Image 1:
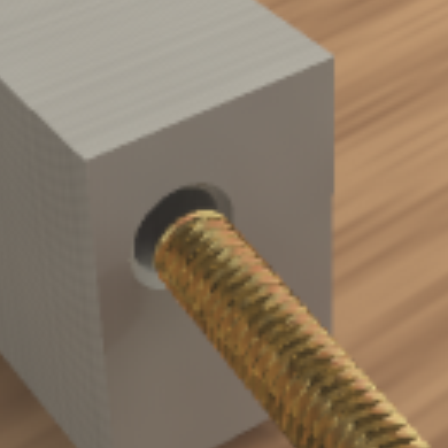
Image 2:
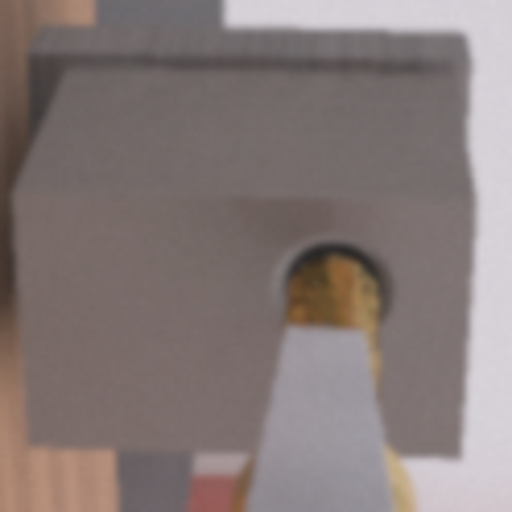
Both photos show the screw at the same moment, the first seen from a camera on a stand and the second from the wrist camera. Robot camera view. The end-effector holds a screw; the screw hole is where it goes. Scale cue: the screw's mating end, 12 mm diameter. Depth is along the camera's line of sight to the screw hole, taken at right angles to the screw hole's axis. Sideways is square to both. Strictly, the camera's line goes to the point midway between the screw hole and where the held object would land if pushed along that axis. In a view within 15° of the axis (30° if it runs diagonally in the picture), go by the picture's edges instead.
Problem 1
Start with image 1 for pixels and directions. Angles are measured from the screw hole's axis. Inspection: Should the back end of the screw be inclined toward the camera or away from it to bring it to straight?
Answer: The back end should be inclined 3° away from the camera.

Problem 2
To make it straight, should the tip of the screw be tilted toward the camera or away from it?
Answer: The tip should be tilted 3° toward the camera.

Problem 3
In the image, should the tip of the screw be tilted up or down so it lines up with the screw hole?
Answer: down

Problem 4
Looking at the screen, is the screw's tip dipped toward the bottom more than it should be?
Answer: No

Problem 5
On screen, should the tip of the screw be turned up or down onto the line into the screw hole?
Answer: down
